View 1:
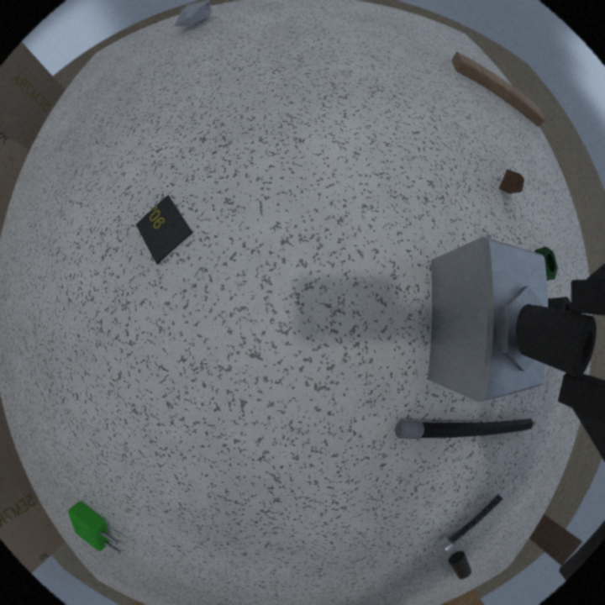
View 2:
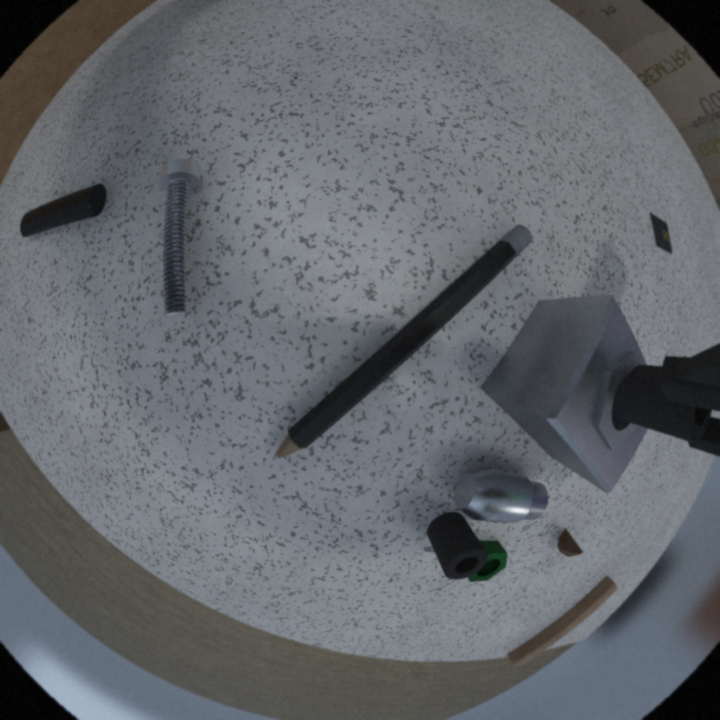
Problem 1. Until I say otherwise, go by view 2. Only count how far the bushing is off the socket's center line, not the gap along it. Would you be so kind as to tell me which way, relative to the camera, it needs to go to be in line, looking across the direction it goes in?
Toward the camera

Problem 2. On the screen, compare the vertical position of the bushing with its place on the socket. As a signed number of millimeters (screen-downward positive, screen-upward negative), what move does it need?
+3.2 mm

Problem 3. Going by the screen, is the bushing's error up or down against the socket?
The error is up on the screen.

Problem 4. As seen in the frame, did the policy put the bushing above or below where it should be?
Above

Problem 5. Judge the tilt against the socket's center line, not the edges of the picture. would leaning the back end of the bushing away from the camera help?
yes

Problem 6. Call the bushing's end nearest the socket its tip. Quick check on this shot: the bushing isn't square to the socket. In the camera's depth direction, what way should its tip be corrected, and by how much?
Toward the camera, 10°

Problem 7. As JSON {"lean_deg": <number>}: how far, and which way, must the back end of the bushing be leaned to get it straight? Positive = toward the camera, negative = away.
{"lean_deg": -10}

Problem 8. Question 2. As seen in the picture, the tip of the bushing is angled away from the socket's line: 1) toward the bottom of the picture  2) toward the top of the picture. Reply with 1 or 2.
1

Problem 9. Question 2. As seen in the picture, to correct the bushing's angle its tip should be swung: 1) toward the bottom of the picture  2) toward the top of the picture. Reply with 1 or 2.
2
